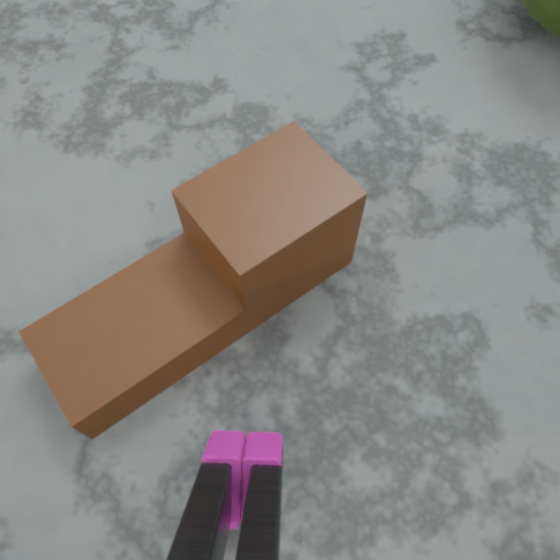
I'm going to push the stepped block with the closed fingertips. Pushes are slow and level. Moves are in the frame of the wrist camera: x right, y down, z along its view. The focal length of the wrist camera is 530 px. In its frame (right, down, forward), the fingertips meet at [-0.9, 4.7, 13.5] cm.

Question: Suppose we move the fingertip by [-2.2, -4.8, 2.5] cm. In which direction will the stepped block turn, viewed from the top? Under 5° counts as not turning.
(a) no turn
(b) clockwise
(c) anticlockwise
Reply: b

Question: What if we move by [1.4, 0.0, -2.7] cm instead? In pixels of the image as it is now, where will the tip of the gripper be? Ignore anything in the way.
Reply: [304, 511]

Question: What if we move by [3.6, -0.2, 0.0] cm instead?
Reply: [388, 455]
